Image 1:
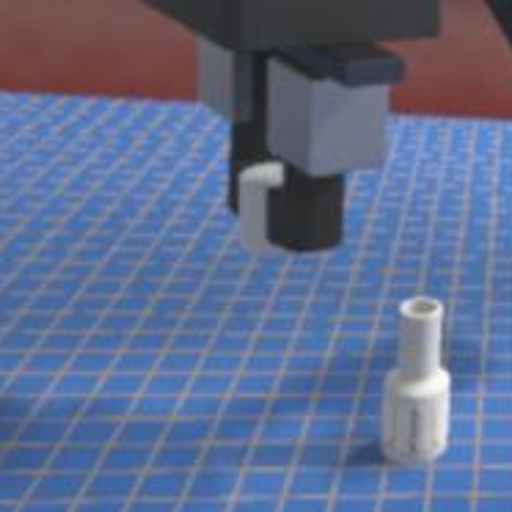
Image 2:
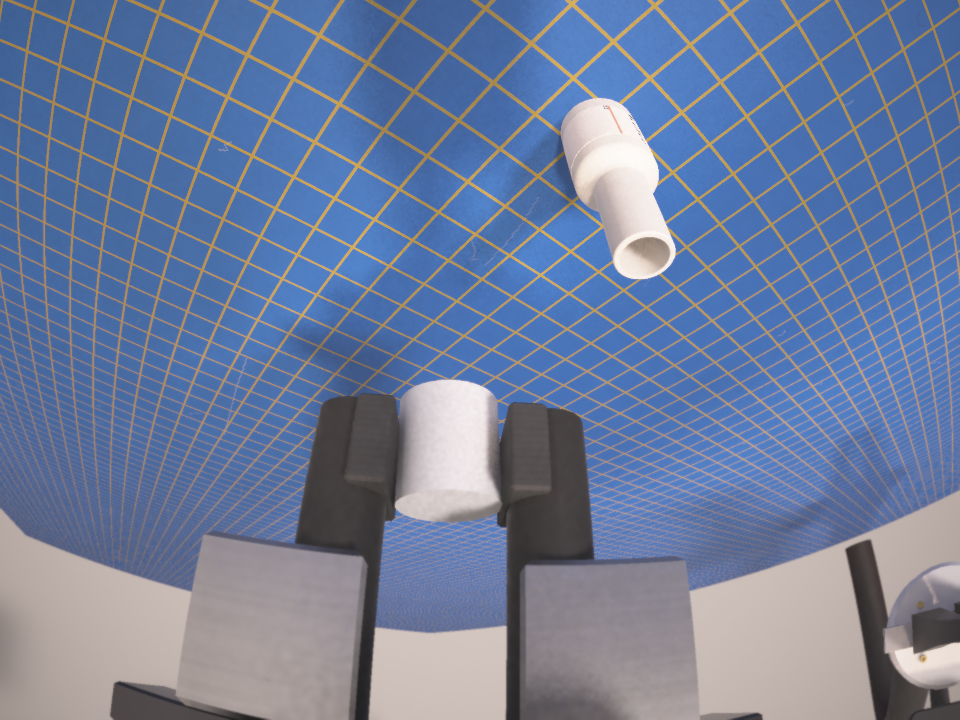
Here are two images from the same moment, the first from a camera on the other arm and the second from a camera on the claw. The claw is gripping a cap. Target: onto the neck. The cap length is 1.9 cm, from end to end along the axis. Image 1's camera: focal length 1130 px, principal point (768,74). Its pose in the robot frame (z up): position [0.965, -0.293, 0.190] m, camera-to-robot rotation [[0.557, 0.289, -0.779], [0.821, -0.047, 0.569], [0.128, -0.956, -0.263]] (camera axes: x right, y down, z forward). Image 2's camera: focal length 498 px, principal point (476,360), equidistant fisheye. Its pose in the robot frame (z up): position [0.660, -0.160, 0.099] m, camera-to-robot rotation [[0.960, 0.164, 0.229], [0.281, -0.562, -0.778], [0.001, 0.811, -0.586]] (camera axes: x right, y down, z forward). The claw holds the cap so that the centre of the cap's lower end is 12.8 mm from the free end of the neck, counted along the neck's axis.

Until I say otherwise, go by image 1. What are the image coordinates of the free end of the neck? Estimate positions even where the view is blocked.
(421,307)
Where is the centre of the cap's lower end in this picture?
(275,242)
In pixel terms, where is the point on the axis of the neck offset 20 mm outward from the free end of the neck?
(424,237)
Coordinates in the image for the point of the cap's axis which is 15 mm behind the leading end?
(276,189)
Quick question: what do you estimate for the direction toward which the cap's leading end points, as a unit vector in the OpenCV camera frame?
[-0.13, 0.95, 0.29]
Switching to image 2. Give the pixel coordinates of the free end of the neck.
(644,257)
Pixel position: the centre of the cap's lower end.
(448,404)
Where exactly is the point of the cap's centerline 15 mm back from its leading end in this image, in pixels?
(448,486)
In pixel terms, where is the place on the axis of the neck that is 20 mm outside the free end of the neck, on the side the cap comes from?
(676,359)
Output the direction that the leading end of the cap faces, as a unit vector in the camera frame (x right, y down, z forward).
[-0.03, -0.82, 0.57]
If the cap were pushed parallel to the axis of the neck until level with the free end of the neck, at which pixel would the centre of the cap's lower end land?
(450,345)
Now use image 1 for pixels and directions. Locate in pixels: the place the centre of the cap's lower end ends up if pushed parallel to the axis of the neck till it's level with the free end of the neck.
(275,286)
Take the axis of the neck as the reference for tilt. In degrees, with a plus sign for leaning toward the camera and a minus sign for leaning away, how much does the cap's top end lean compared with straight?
+2°
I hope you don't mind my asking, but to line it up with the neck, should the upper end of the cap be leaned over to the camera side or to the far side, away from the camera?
Far side
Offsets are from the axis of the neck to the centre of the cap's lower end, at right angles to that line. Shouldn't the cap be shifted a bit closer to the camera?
Yes
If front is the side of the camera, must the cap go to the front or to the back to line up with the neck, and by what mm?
To the front, 15 mm.
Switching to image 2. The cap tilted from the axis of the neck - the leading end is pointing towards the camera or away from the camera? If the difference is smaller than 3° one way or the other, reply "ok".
ok
